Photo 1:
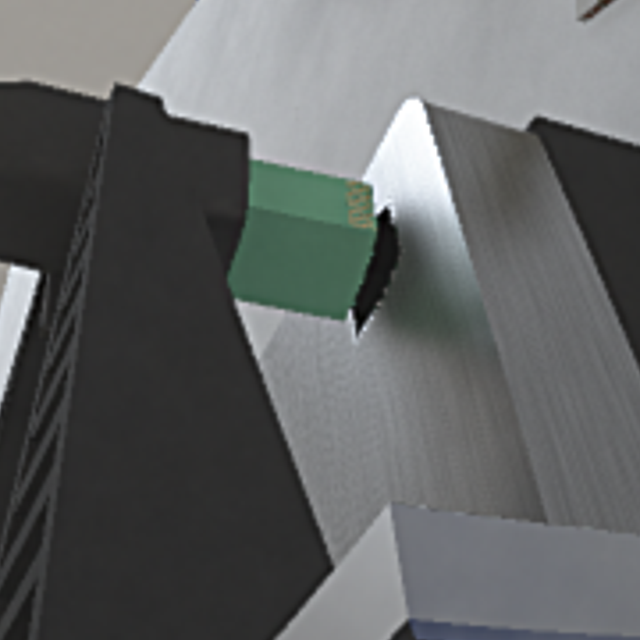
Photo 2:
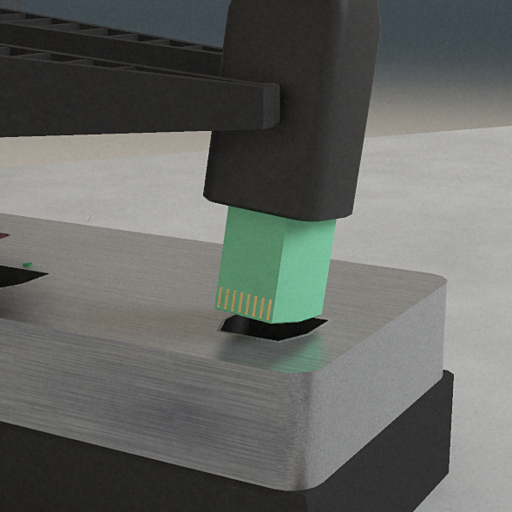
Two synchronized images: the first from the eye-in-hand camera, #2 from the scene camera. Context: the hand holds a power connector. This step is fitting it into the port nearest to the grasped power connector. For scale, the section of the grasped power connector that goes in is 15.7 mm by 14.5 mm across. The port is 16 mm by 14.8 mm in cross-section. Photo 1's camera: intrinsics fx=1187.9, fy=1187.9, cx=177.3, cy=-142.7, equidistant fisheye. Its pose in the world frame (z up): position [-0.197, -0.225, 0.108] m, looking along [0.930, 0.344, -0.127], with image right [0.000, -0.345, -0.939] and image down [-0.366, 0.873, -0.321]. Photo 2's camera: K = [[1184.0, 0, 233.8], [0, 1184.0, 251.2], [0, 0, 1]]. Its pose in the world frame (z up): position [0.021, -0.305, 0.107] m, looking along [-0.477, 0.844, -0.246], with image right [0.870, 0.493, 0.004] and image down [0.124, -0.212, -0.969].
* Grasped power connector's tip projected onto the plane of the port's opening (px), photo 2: [262, 328]
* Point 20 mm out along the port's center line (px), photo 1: [239, 230]
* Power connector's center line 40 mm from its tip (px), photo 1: [76, 185]
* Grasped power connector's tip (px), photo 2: [262, 310]
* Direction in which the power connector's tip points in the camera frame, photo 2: [-0.14, 0.98, 0.17]
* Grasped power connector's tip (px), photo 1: [359, 247]
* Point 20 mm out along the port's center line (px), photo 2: [270, 212]
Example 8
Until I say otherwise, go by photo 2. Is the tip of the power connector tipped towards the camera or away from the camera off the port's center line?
Towards
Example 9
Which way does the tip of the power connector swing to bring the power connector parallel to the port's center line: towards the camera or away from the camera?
Away
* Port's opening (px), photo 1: [372, 264]
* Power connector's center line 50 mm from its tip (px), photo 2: [305, 16]
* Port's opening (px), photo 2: [269, 324]
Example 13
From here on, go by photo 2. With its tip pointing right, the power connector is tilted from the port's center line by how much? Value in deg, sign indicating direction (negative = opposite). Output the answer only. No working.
-7.6
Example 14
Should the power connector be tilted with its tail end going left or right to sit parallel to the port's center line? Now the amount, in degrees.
Left, 7.6°
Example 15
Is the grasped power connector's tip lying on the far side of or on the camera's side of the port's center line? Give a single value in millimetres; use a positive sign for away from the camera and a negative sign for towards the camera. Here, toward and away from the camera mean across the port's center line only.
-2
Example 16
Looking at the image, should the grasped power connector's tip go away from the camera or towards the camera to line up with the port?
Away
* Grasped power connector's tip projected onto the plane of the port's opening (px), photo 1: [379, 252]
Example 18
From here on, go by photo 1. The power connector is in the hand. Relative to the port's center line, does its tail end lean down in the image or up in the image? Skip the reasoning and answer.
Down
